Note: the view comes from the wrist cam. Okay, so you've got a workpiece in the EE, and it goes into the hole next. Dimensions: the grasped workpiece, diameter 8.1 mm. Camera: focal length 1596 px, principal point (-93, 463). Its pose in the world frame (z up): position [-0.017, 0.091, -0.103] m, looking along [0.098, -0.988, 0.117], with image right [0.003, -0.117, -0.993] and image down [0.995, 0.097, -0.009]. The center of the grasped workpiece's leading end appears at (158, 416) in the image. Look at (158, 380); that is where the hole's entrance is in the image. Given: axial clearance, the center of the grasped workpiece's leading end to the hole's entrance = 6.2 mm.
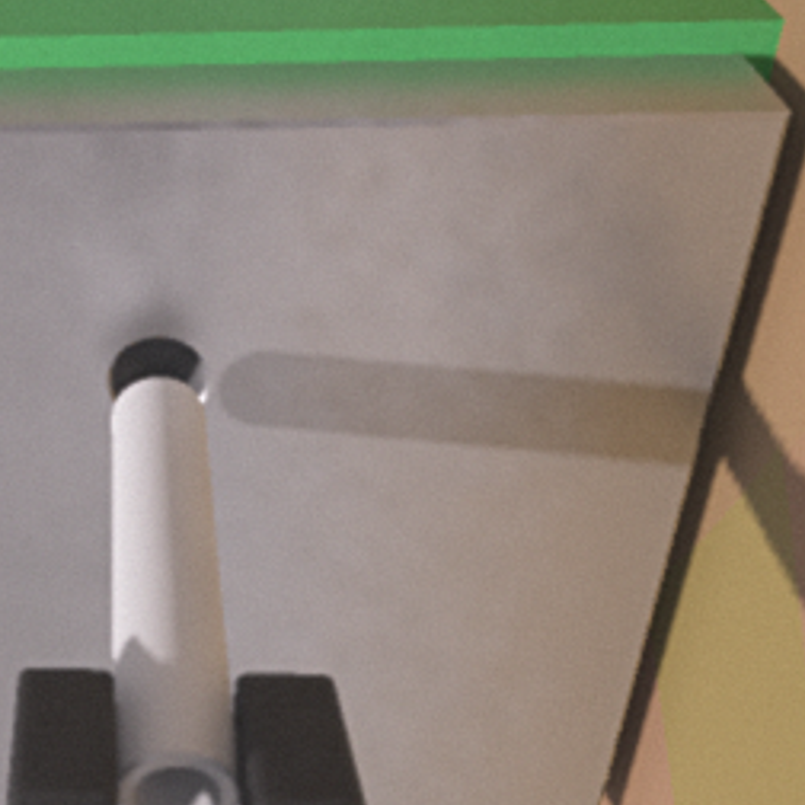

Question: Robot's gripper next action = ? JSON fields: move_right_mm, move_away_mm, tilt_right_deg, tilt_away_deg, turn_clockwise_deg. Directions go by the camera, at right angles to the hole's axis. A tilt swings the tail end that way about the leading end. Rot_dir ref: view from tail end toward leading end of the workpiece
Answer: {"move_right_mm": 0.2, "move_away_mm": 0.1, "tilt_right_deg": 0, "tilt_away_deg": 0, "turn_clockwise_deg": 0}
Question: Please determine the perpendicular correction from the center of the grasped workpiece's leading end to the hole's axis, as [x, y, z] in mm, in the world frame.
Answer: [0.1, 0.0, -0.2]
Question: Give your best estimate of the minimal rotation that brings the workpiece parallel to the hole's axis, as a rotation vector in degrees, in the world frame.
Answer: [0, 0, 0]
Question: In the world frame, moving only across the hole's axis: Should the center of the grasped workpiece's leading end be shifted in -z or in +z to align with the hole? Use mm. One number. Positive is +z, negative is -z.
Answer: -0.2
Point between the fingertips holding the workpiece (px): (173, 712)
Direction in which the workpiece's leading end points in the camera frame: [0.10, -0.58, 0.81]
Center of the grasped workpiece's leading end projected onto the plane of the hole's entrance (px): (156, 379)
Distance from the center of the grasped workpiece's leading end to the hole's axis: 0.2 mm
